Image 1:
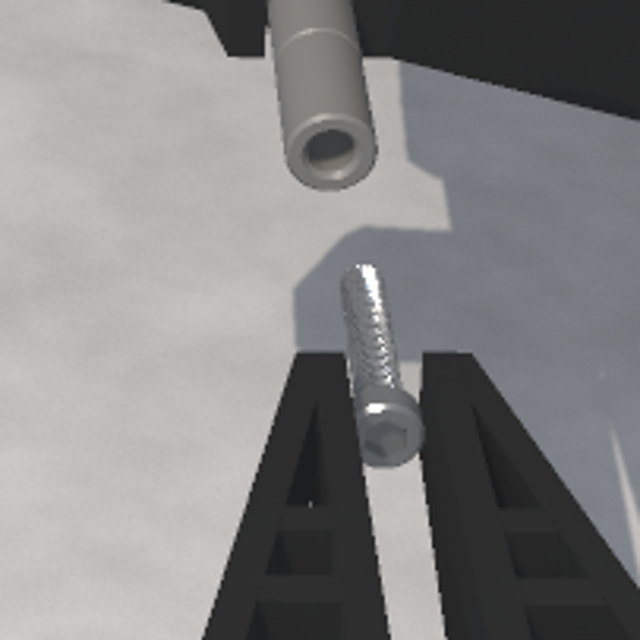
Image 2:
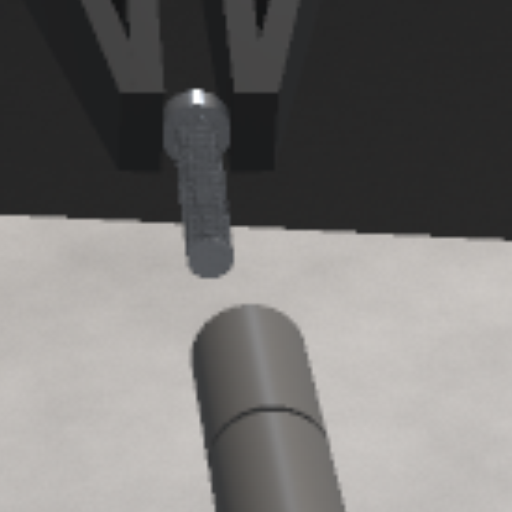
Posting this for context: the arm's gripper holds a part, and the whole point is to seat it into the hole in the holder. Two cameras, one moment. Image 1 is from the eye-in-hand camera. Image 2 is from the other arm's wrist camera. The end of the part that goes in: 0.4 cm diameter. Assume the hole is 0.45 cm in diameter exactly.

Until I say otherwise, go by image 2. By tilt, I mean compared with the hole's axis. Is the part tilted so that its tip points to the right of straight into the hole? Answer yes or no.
no
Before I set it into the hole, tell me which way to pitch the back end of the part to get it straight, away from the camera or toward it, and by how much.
Away from the camera by 5°
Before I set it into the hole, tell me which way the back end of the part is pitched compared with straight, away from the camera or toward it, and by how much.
Toward the camera by 5°
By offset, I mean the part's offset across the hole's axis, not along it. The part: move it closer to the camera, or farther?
Closer
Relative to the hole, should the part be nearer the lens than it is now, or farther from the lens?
Nearer
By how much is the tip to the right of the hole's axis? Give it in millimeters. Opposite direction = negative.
-1.5
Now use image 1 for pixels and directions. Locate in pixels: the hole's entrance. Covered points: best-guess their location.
[331, 154]
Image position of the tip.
[361, 282]
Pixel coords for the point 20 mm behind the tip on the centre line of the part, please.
[381, 412]
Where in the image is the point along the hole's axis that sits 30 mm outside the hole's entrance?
[361, 353]
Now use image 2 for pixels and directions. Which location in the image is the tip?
[210, 260]
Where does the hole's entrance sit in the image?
[247, 352]
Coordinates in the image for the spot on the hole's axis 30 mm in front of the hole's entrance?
[213, 182]
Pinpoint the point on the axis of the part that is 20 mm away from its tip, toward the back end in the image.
[196, 139]
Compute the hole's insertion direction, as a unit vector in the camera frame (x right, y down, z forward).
[-0.01, 0.46, -0.89]
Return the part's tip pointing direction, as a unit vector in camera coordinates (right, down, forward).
[-0.03, 0.54, -0.84]
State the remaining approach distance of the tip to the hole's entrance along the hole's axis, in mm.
18.2 mm
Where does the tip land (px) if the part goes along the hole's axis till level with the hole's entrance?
[231, 369]
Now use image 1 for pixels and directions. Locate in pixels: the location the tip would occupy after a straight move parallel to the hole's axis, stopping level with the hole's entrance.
[343, 167]
